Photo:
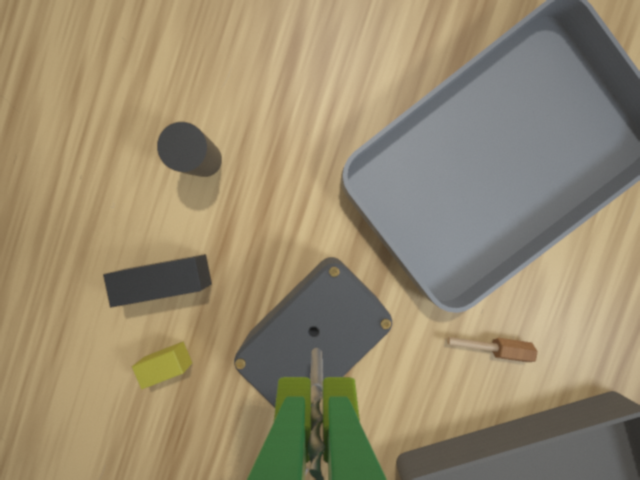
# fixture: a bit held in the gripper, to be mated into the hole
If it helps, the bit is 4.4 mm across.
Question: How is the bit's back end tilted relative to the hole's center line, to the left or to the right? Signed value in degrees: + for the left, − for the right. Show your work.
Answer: Leading end at [316, 352]
50 mm back along its center line: [316, 439]
If it were straight, that would be at [316, 430]
The difference has a component of 0.5 px to the right
At about 3.8 px/mm, that's 0.5 / 3.8 = 0.1 mm
Its back end leans asin(0.1 / 50) = 0° that way
=> 0
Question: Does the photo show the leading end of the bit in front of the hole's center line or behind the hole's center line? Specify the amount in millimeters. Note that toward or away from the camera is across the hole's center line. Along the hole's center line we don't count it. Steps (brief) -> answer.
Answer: Leading end at [316, 352], hole at [313, 332]
Gap along the axis ≈ 33.7 mm
Pushed straight in, it lands at [316, 326]
Its miss has a component of 5.8 px toward the viewer
Scale that way ≈ 1.88 px/mm
Offset = 5.8 / 1.88 = 3.1 mm
=> In front, 3.1 mm
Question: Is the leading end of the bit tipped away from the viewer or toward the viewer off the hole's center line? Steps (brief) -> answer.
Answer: Leading end at [316, 352]
50 mm back along its center line: [316, 439]
If it were straight, that would be at [316, 430]
The difference has a component of 9.5 px away from the viewer
At about 3.7 px/mm, that's 9.5 / 3.7 = 2.6 mm
Its back end leans asin(2.6 / 50) = 3° that way, so its leading end points toward the viewer
=> Toward
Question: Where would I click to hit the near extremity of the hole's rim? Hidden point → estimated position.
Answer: [313, 326]
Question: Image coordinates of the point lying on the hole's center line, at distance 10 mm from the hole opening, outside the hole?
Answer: [313, 339]
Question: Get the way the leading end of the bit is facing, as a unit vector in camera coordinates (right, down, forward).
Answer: [0.00, -0.09, 1.00]
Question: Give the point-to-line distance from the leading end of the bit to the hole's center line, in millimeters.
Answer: 3.5 mm
